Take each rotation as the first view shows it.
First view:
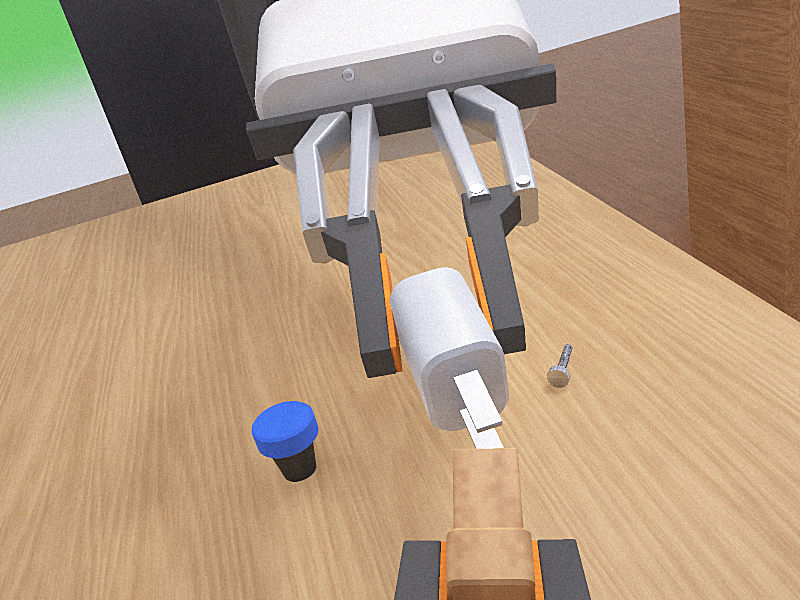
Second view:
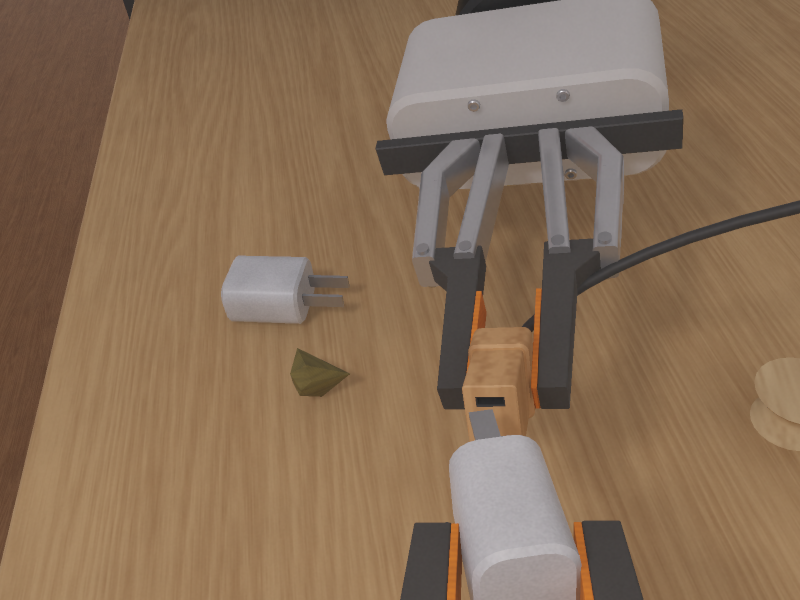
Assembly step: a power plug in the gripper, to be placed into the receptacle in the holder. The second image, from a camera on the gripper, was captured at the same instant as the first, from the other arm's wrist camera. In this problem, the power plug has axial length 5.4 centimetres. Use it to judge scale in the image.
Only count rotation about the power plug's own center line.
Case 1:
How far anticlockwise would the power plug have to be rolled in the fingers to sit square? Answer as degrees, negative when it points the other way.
-1
